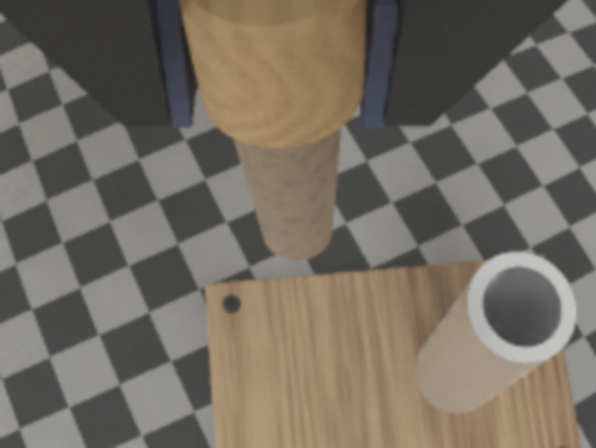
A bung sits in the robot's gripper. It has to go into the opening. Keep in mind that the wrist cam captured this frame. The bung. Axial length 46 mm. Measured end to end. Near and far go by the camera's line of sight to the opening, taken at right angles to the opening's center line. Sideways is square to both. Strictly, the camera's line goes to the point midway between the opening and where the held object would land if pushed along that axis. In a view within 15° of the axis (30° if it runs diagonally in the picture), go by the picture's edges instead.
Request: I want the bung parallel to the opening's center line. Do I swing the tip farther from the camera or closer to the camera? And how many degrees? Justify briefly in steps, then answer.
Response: Tip at (297, 230)
30 mm back along its center line: (282, 83)
If it were straight, that would be at (304, 114)
The difference has a component of 20.9 px farther from the camera
At about 8.22 px/mm, that's 20.9 / 8.22 = 2.5 mm
Its tail end leans asin(2.5 / 30) = 5° that way, so its tip points closer to the camera
Final answer: farther, 5°
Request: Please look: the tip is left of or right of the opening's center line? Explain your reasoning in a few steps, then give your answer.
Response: Tip at (297, 230), opening at (523, 306)
Gap along the axis ≈ 11.6 mm
Pushed straight in, it lands at (295, 260)
Its miss has a component of 225.4 px left
Scale that way ≈ 6.45 px/mm
Offset = 225.4 / 6.45 = 34.9 mm
Final answer: left
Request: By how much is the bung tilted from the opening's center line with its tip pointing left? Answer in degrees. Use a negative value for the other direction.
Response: -8
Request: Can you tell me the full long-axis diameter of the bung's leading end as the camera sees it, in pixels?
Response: 69 px
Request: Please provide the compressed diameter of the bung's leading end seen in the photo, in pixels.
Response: 58 px
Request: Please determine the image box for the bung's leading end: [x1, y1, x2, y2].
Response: [263, 201, 332, 260]
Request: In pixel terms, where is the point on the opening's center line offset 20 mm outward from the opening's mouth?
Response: (568, 259)
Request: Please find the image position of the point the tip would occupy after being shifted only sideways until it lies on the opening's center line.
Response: (547, 281)
